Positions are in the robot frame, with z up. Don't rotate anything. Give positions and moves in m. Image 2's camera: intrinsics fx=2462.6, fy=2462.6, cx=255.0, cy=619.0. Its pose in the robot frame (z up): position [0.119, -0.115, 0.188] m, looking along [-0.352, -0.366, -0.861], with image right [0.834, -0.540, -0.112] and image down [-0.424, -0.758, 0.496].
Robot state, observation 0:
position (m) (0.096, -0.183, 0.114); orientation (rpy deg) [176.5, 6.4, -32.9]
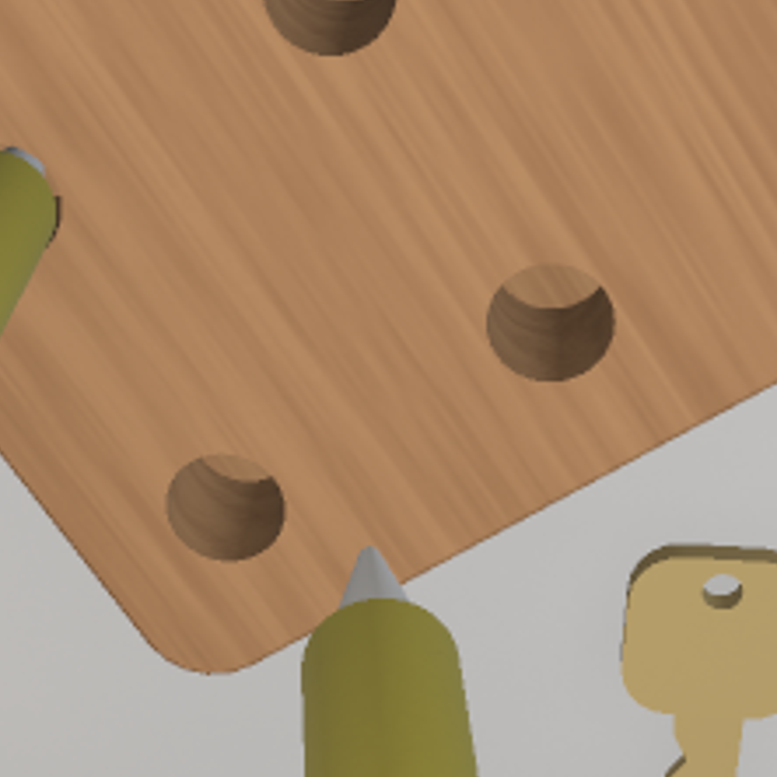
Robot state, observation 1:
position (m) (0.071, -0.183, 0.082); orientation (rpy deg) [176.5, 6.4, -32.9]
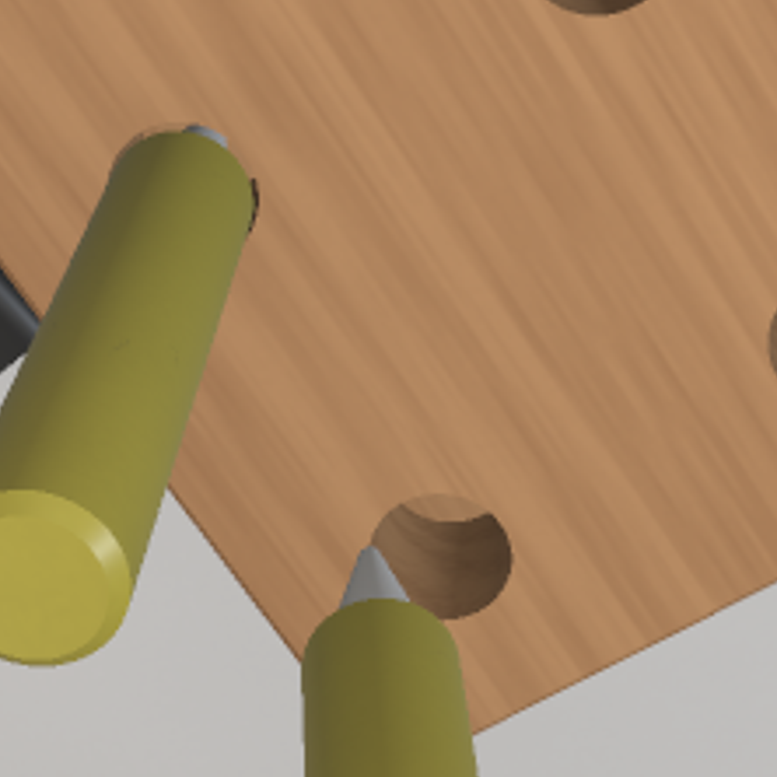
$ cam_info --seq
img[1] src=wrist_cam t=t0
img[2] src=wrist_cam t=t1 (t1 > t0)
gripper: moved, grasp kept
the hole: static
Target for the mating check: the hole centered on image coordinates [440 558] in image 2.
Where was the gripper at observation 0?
(0.096, -0.183, 0.114)
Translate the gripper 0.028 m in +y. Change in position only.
(0.000, 0.028, 0.000)
